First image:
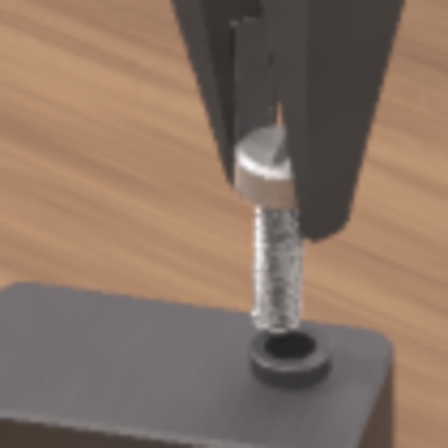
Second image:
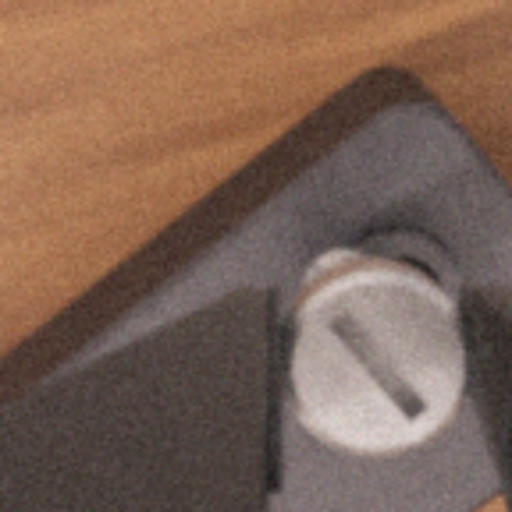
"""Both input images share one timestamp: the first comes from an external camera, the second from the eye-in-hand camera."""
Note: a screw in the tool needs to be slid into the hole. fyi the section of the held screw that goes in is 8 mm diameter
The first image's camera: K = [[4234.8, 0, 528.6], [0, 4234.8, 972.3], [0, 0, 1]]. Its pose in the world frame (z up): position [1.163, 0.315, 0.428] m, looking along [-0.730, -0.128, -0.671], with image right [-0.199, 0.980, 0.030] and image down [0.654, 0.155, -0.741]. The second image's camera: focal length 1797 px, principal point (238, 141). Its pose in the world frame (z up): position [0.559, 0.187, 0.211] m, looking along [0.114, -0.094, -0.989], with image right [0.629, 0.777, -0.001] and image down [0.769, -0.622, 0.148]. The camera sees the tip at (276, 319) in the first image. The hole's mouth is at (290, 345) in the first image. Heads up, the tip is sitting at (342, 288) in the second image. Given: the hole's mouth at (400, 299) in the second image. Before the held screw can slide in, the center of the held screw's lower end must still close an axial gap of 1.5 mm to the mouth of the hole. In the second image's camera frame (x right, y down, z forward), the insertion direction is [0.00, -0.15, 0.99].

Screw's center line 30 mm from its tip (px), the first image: (283, 160)
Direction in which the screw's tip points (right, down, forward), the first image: [-0.08, 0.74, 0.67]
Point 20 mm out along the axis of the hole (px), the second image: (420, 353)
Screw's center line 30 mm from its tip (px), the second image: (376, 360)
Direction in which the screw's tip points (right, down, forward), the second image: [-0.03, -0.11, 0.99]
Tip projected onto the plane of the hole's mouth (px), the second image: (342, 285)
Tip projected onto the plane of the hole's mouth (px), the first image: (276, 327)
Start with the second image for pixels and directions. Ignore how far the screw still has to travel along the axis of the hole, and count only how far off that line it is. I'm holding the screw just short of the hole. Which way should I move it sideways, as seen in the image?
Right.
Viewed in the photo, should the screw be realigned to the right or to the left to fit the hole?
Right
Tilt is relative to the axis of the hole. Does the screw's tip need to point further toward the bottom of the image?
No
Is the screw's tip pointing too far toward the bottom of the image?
Yes
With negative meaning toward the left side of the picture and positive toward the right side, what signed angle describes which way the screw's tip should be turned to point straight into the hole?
+2°
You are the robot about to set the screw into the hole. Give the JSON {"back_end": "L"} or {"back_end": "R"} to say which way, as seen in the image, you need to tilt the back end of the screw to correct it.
{"back_end": "L"}
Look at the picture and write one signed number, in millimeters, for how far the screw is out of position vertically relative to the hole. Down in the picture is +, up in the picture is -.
-1.4 mm
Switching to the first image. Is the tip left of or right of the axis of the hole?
Left
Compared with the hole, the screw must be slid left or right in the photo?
Right
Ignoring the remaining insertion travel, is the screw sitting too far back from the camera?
Yes.
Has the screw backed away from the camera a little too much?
Yes
